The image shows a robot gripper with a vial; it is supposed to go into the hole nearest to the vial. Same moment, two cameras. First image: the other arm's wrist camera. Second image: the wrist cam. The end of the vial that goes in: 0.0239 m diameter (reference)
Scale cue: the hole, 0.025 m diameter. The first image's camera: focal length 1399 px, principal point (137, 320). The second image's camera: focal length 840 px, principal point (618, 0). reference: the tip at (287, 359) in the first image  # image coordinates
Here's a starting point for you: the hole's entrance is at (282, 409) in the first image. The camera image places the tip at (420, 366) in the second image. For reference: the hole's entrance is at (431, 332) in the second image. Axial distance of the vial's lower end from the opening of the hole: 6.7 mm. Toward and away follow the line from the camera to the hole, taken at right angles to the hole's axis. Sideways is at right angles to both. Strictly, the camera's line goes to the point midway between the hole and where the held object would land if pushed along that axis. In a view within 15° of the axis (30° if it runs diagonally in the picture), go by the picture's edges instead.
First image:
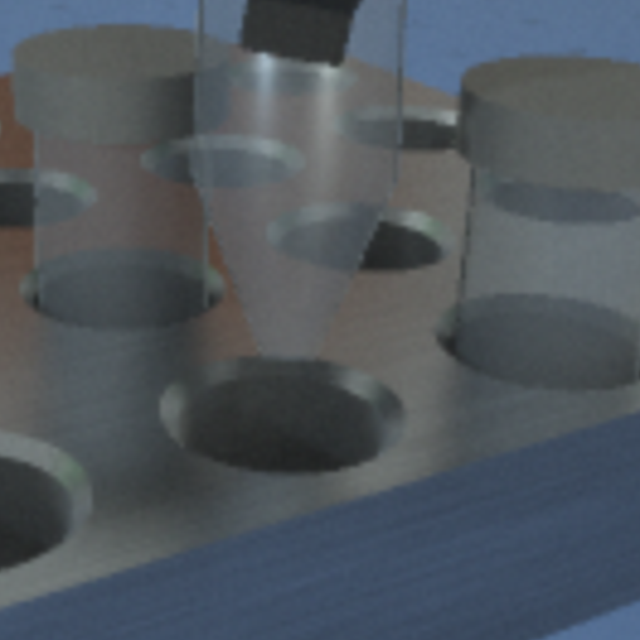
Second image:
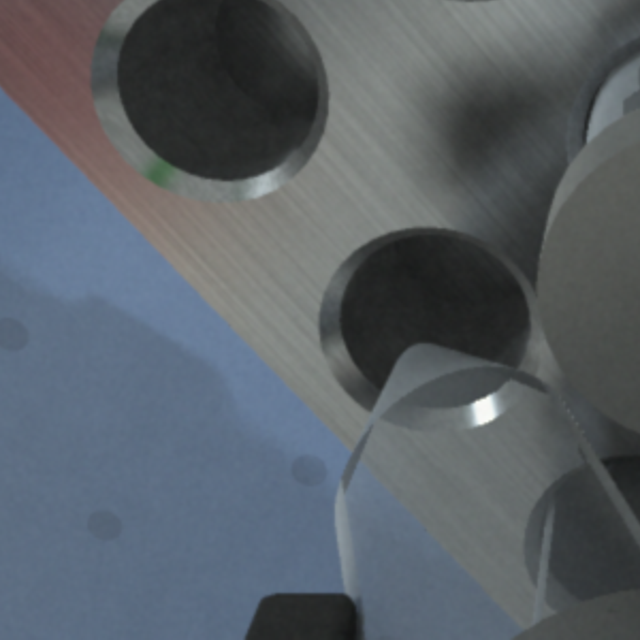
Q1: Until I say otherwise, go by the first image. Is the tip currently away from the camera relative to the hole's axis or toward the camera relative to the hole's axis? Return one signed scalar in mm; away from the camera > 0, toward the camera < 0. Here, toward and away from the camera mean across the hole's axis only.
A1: 0.2
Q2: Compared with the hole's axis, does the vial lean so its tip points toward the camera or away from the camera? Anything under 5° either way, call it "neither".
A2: toward
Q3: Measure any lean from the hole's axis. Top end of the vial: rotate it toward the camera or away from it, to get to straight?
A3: Toward
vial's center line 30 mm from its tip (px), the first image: (297, 101)
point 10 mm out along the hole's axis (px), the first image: (286, 333)
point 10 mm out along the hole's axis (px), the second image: (411, 382)
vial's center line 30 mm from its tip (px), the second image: (486, 546)
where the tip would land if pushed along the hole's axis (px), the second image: (433, 334)
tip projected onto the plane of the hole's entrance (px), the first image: (285, 409)
